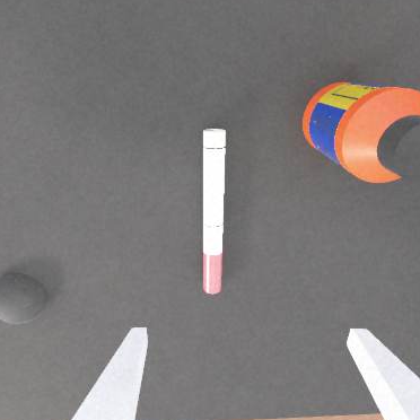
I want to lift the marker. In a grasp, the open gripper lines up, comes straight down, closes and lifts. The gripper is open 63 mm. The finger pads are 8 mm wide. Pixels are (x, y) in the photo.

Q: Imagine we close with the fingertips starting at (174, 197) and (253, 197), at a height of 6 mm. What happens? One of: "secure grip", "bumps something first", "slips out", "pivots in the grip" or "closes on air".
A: secure grip
